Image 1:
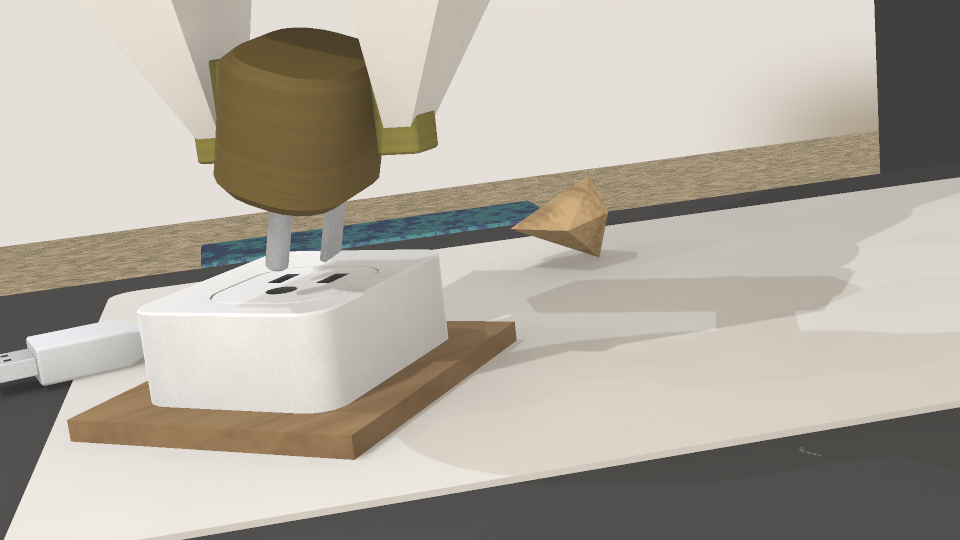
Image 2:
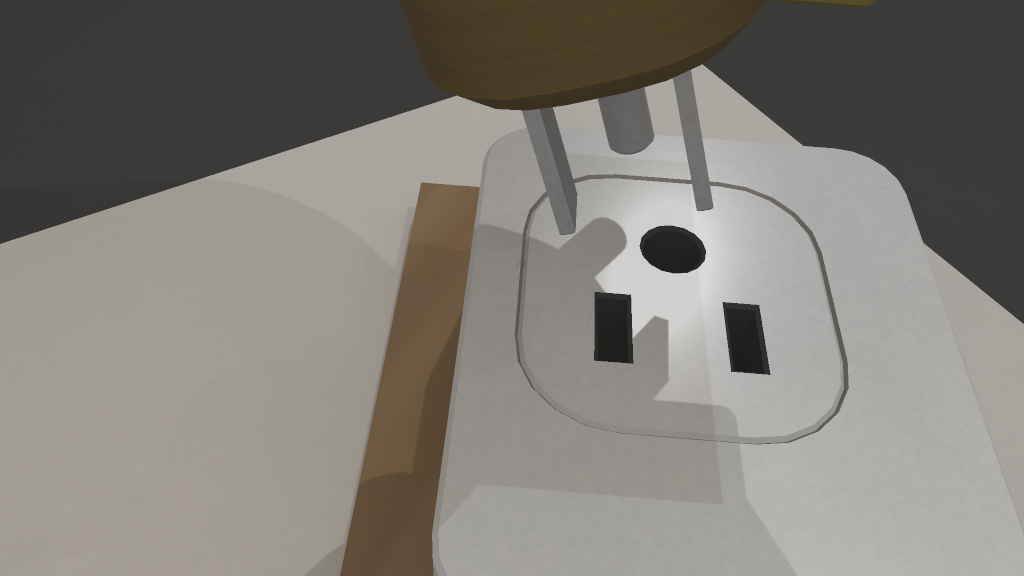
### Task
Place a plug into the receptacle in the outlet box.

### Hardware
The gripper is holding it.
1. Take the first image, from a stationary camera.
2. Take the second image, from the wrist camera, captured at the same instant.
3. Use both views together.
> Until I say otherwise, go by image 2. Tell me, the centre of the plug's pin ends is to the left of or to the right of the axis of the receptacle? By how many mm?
Left, 6.7 mm

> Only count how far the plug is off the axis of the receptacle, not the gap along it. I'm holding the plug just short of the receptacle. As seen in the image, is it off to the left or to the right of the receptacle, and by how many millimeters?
To the left, 6.7 mm

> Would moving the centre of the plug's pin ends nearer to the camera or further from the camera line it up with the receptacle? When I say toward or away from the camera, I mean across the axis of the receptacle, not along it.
Nearer

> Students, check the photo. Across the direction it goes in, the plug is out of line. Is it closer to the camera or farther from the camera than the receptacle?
Farther

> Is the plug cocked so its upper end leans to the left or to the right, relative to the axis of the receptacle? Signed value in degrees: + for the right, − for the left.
-20

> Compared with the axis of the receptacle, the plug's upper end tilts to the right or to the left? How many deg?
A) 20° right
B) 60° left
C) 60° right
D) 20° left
D

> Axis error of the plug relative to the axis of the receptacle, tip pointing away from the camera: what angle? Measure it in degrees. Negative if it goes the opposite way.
-4

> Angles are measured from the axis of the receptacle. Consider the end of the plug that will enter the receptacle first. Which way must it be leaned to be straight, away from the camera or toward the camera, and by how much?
Away from the camera, 4°
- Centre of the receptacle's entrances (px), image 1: (296, 283)
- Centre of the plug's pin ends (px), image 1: (291, 256)
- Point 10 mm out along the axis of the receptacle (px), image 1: (289, 239)
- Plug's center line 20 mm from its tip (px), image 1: (299, 169)
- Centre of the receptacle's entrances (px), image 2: (676, 291)
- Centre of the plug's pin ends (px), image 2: (633, 175)
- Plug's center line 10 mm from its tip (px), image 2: (613, 86)
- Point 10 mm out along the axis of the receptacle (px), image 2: (696, 220)
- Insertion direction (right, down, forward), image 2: [-0.04, 0.66, 0.75]
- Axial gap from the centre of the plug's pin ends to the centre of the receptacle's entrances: 7.8 mm
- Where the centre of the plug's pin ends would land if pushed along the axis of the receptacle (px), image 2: (622, 230)
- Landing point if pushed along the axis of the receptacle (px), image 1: (296, 292)

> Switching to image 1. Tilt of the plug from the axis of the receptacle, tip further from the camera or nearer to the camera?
Further

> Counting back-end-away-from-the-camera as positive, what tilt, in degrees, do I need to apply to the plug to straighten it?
18 degrees
